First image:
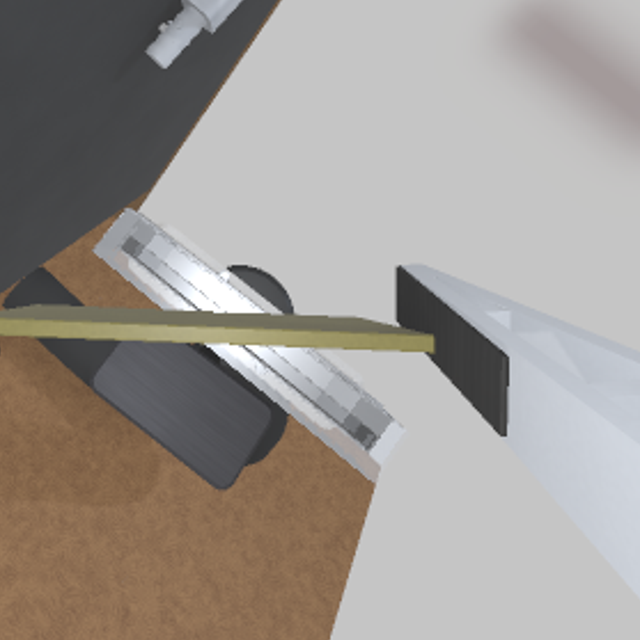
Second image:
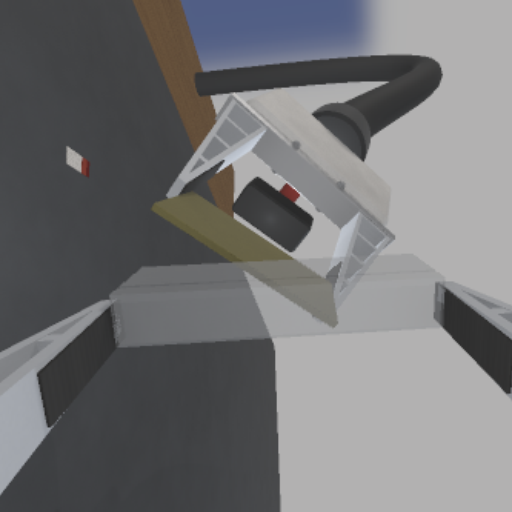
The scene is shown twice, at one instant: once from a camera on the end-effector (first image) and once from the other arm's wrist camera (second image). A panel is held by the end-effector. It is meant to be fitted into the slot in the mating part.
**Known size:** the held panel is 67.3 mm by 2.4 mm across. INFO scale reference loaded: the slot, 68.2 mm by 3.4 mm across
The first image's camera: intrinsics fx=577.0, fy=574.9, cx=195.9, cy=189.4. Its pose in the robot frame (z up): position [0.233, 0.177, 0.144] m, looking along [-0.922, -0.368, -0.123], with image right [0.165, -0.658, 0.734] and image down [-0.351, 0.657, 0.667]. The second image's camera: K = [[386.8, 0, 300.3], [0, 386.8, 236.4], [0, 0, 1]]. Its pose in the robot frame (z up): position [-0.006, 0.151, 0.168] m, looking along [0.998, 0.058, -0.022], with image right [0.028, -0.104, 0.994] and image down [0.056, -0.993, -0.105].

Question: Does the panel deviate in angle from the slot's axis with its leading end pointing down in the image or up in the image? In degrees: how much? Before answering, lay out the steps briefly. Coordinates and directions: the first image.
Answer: Leading end at (197,316)
30 mm back along its center line: (198,329)
If it were straight, that would be at (185,318)
The difference has a component of 10.5 px down in the image
At about 6.48 px/mm, that's 10.5 / 6.48 = 1.6 mm
Its rear end leans asin(1.6 / 30) = 3° that way, so its leading end points up in the image
Final answer: 3° up
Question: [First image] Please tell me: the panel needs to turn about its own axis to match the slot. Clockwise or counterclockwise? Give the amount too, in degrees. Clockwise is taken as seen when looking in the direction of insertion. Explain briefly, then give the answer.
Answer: Across its leading end, its midline runs from (39,310) to (356,322)
Matched to the slot, that would run from (76,218) to (325,419)
So it's rolled about 36° counterclockwise
Final answer: 36° clockwise
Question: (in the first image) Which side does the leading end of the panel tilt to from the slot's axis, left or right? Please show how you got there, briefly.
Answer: Leading end at (197,316)
30 mm back along its center line: (198,329)
If it were straight, that would be at (185,318)
The difference has a component of 13.1 px right
At about 6.32 px/mm, that's 13.1 / 6.32 = 2.1 mm
Its rear end leans asin(2.1 / 30) = 4° that way, so its leading end points left
Final answer: Left
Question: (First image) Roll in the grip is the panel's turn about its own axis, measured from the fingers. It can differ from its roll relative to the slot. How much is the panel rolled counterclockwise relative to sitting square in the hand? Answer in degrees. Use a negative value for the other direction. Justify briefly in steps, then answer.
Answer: Across its leading end, its midline runs from (39,310) to (356,322)
Square in the fingers, that would run from (38,329) to (355,303)
So it's rolled about 7° clockwise
Final answer: -7
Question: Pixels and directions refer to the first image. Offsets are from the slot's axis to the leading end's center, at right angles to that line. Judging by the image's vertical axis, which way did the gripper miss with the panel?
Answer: Up
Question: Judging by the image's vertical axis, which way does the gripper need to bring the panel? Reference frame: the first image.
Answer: Down
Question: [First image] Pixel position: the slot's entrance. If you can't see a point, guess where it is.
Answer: (243,337)
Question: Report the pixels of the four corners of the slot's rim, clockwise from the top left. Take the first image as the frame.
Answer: (130,236), (378,436), (368,449), (120,247)
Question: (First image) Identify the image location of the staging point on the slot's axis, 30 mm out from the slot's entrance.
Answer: (245,345)
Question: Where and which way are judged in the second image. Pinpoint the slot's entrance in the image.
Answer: (280,281)
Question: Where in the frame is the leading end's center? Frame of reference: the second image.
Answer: (246,267)
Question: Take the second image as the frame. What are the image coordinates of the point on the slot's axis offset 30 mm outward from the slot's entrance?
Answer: (279,255)
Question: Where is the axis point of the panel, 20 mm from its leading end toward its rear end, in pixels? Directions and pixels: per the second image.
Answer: (255,251)
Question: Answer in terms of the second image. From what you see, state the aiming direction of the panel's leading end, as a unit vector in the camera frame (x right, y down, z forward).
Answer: [-0.02, 0.21, -0.98]
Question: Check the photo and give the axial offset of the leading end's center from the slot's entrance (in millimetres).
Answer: 7.4
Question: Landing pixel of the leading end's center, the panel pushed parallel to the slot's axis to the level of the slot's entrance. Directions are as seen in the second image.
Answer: (244,275)
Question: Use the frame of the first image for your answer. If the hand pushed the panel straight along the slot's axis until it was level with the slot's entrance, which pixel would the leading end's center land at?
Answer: (199,316)
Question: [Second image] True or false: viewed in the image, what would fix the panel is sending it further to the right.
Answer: True
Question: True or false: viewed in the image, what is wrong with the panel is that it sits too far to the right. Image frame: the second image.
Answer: False
